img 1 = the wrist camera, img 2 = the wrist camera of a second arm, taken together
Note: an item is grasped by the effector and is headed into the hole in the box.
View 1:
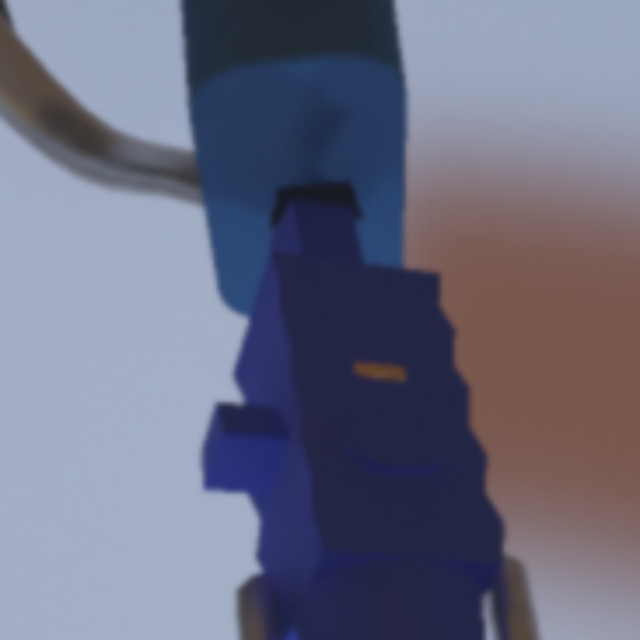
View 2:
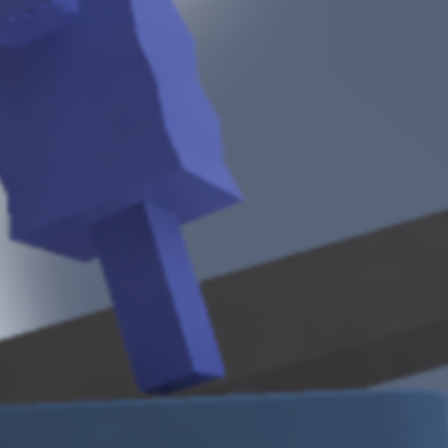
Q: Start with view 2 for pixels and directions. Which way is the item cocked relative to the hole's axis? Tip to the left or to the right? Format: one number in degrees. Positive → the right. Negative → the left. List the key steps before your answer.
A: Tip at x=181, y=384
30 mm back along its center line: x=89, y=82
If it were straight, that would be at x=167, y=62
The difference has a component of 79.8 px to the left
At about 10.7 px/mm, that's 79.8 / 10.7 = 7.5 mm
Its tail end leans asin(7.5 / 30) = 14° that way, so its tip points to the right
So: 14
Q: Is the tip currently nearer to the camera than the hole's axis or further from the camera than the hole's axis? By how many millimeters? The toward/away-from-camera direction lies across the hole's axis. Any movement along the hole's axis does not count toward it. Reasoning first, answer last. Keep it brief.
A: View 2: tip at x=181, y=384, hole at x=180, y=409
View 1: tip at x=314, y=223, hole at x=315, y=205
Let g be the gap along the axis, d the offset away from view 2's camera, and s the offset to the right in view 2
s ≈ 0.2 mm
In view 2 it looks 2.3 mm out along the axis: 1.0 g - 0.08 d = 2.3
In view 1 it looks -0.2 mm across the axis (right is positive): 1.0 d - 0.02 s = -0.2
Solving: g = 2.3 mm, d = -0.2 mm
So: 0.2 mm nearer
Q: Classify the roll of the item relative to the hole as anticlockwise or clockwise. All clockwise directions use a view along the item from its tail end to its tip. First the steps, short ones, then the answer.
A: Across its tip, its midline runs from x=153, y=394 to x=209, y=374
Matched to the hole, that would run from x=151, y=393 to x=211, y=375
So it's rolled about 19° clockwise
So: clockwise
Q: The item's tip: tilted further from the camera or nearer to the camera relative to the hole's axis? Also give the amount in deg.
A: 3° nearer
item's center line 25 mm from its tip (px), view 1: x=345, y=385
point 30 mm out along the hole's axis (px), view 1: x=340, y=444
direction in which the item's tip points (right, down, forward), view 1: [-0.13, -0.79, 0.60]
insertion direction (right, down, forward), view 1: [-0.09, -0.92, 0.38]
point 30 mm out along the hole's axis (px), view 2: x=166, y=87
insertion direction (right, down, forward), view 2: [0.04, 1.00, -0.04]
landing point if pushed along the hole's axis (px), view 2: x=182, y=408
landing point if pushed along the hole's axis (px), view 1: x=313, y=206
